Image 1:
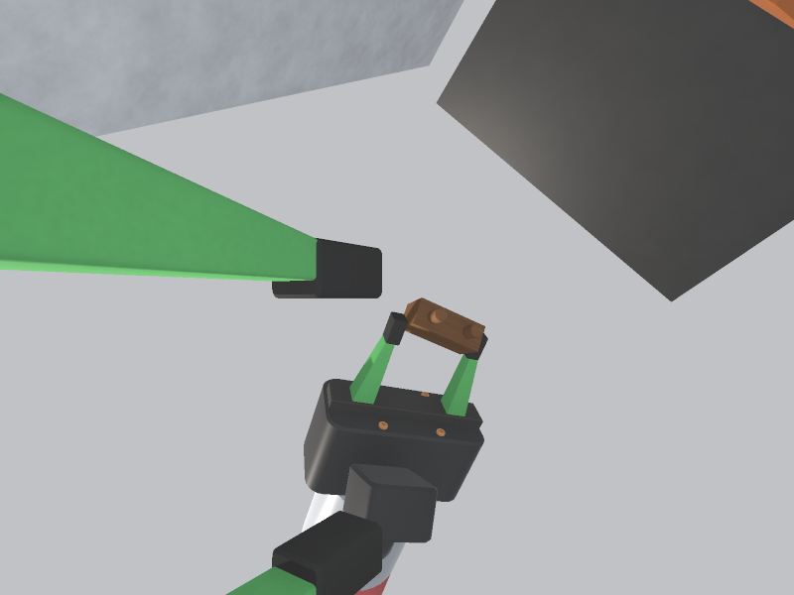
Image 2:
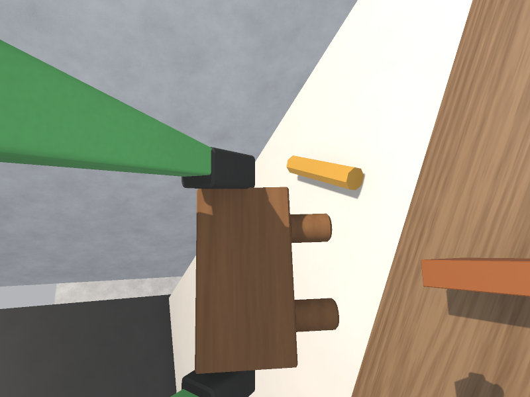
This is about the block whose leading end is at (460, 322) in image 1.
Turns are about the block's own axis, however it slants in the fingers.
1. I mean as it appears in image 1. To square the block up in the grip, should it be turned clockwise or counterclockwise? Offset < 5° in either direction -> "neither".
counterclockwise
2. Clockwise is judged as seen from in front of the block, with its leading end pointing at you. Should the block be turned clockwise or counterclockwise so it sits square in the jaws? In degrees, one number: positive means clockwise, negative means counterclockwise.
-12
